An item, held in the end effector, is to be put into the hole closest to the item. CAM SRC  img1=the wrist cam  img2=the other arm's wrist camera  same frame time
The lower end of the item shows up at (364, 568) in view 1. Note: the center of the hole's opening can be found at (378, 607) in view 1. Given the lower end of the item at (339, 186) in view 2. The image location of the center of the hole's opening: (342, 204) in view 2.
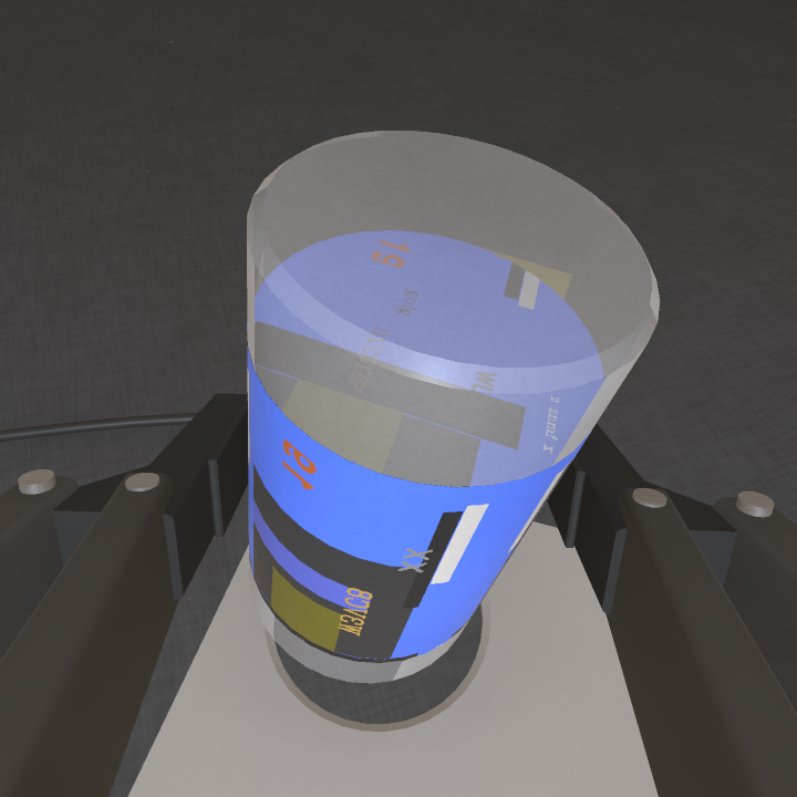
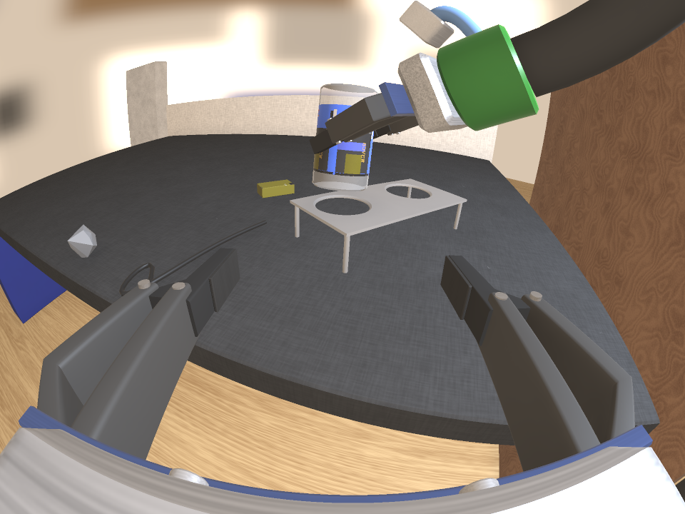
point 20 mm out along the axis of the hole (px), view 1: (380, 576)
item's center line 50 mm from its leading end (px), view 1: (398, 450)
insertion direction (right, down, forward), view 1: [-0.05, 0.64, 0.77]
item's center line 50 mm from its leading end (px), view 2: (344, 137)
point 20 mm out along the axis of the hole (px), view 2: (343, 186)
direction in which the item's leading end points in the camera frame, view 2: [-0.10, 0.92, 0.38]
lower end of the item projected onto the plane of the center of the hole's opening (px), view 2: (338, 204)
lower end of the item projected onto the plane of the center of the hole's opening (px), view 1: (363, 600)

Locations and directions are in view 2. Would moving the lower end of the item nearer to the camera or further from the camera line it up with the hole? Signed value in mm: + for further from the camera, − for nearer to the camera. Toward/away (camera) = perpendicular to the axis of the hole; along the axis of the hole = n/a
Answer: 2.3

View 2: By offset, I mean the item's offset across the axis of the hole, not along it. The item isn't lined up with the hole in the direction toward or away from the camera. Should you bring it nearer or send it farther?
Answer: Farther

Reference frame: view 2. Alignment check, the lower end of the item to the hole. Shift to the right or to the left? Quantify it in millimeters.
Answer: right, 4.1 mm

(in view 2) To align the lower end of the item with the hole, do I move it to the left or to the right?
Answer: right

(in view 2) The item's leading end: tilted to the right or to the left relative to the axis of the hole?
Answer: left

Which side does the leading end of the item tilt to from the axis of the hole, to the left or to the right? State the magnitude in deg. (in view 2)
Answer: left, 2.7 deg

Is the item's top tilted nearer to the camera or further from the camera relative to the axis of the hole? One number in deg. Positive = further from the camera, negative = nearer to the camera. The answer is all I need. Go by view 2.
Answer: 6.7
